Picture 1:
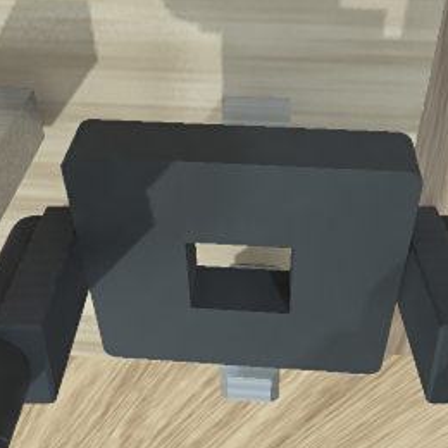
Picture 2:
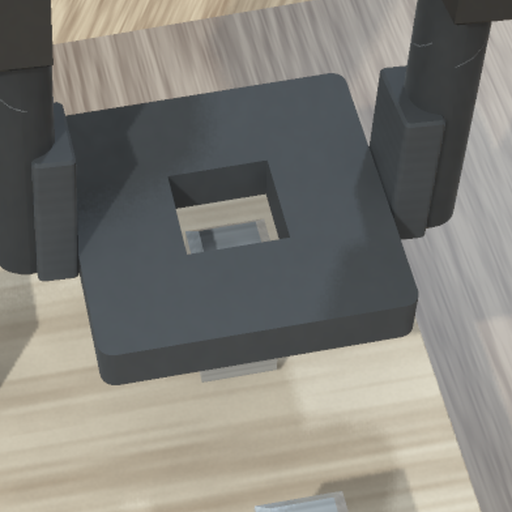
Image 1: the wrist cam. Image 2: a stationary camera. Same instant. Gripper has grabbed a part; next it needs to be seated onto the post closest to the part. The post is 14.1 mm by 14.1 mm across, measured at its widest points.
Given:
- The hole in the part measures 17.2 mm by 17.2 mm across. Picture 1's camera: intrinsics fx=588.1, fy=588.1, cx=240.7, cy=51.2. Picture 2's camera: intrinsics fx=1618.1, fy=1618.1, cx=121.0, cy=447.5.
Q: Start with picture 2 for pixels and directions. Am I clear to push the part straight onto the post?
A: Yes. It's lined up and straight, so push it straight on.
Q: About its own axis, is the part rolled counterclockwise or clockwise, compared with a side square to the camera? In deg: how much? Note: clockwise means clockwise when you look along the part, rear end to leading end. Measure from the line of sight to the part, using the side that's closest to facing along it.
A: Counterclockwise, 12.5°
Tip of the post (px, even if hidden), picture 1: (249, 224)
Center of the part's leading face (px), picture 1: (243, 237)
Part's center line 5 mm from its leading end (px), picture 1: (241, 260)
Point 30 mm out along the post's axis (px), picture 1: (236, 395)
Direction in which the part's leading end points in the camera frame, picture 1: [0.07, -0.54, 0.84]
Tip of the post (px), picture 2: (233, 248)
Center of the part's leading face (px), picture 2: (227, 239)
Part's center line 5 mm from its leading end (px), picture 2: (227, 220)
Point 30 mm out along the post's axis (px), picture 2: (235, 127)
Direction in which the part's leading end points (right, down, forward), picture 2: [0.05, 0.53, 0.85]
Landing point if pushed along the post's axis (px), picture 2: (227, 249)
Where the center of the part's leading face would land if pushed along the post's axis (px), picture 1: (244, 225)
